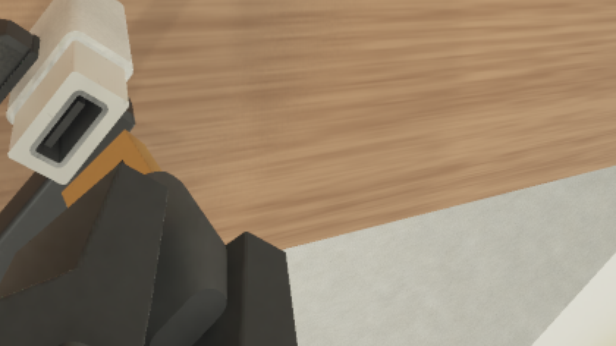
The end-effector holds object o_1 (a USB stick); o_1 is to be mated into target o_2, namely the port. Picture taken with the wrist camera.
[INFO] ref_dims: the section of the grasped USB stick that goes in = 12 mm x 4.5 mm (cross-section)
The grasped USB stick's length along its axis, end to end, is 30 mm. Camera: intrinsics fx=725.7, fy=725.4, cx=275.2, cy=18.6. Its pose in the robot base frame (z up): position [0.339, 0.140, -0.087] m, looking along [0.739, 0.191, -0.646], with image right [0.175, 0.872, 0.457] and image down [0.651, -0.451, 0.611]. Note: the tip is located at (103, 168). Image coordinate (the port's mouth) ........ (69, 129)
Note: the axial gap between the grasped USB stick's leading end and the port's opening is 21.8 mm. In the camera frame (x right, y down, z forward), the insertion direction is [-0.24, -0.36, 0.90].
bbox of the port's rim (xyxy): [34, 94, 103, 164]
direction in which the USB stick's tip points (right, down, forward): [-0.48, -0.37, 0.80]
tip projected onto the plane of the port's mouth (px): (100, 95)
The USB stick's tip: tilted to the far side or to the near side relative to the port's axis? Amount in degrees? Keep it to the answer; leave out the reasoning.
near side, 2°
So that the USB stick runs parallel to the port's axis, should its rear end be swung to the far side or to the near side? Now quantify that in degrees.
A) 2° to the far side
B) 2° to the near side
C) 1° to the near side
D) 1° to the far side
B
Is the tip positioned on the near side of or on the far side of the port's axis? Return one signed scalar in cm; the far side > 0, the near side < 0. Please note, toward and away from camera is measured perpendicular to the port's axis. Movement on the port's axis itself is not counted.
-0.61
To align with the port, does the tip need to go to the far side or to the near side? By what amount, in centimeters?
far side, 0.61 cm
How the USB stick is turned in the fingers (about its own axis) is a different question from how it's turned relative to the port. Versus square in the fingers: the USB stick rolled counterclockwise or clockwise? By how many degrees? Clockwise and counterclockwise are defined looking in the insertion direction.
clockwise, 11°
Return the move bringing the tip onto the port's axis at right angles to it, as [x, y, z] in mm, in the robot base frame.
[3.4, -7.0, 0.5]
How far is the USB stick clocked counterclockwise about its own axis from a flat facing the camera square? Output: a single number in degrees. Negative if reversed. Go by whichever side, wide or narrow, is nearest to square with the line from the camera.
20
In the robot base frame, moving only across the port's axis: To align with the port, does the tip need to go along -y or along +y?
-y
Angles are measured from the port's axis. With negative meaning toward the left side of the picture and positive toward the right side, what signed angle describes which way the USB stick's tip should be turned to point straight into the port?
+15°
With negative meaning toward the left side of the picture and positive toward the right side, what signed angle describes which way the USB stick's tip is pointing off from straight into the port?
-15°
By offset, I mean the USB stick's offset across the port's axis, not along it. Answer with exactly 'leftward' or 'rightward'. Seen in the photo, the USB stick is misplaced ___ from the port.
rightward
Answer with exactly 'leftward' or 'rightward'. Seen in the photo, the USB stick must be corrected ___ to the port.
leftward
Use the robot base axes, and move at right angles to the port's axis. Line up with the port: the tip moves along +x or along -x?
+x
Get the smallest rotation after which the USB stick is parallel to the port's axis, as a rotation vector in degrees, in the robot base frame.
[12, -8, 4]
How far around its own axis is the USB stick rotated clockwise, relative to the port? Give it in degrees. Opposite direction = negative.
11
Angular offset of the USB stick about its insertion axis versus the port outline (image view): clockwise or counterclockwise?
clockwise
